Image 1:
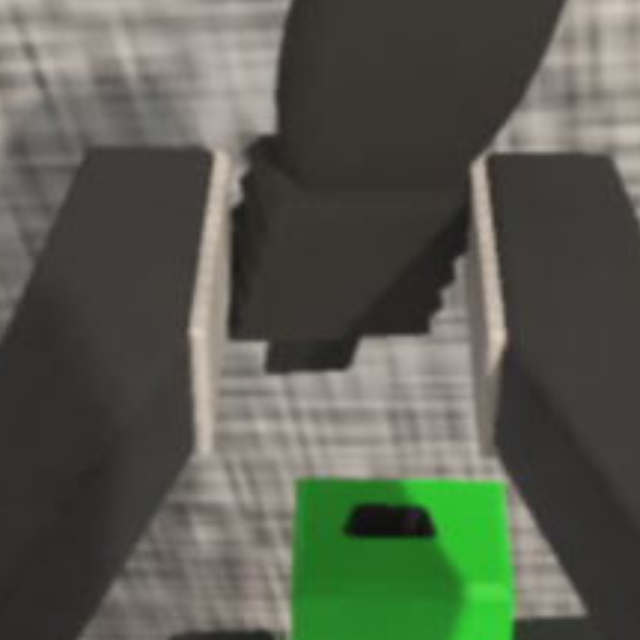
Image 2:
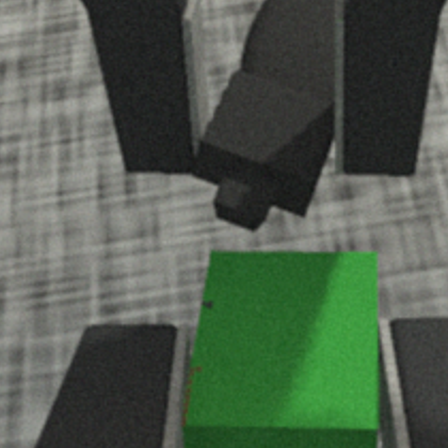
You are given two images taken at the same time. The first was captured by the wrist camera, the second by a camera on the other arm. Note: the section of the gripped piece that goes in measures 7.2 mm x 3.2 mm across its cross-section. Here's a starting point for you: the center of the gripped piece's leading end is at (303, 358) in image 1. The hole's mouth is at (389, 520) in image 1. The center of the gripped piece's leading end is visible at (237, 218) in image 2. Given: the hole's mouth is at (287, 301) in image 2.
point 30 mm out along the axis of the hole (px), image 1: (400, 227)
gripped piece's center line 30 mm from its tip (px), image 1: (402, 79)
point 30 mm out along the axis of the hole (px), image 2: (299, 160)
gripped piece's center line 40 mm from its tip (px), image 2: (319, 23)
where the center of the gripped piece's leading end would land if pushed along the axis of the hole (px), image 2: (224, 303)
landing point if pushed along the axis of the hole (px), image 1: (304, 515)

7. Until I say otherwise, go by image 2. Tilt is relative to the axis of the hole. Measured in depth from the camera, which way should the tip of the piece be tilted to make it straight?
Toward the camera

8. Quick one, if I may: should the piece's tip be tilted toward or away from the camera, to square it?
Toward

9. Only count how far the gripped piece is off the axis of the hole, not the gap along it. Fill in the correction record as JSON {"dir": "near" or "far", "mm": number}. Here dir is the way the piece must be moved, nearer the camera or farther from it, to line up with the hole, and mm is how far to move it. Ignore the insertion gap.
{"dir": "near", "mm": 1.4}

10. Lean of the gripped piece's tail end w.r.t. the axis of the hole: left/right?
right

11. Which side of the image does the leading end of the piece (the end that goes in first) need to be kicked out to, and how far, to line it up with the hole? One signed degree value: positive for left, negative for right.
-12°

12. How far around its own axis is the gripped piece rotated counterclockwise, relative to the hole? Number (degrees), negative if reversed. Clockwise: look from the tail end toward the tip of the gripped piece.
16

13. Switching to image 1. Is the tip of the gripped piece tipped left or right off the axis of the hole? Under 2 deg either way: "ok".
left

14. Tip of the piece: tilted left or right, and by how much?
Left by 13°
